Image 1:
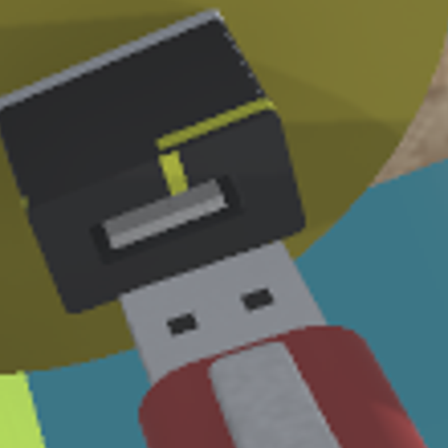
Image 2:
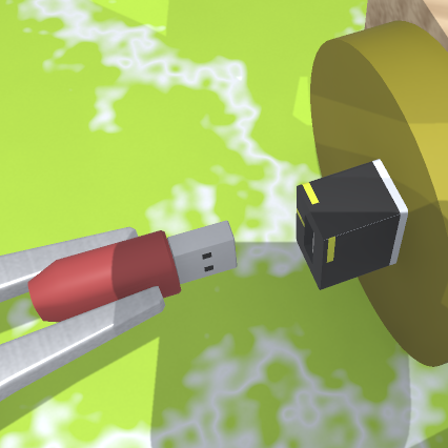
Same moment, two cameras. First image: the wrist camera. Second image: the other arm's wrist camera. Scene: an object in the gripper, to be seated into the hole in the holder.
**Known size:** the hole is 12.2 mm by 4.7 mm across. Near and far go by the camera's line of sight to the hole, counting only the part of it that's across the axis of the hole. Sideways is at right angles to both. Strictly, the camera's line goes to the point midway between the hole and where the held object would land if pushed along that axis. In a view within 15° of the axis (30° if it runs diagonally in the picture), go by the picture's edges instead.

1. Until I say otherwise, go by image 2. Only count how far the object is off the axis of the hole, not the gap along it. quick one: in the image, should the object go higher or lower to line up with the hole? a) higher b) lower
b
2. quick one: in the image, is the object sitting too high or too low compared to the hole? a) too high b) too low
a
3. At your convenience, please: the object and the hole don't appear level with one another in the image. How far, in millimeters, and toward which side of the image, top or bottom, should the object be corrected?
Toward the bottom, 4.0 mm
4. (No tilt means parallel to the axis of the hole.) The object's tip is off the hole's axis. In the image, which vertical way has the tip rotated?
Down
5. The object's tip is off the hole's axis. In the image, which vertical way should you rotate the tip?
Up
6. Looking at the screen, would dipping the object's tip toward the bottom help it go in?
No
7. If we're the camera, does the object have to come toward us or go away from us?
toward us
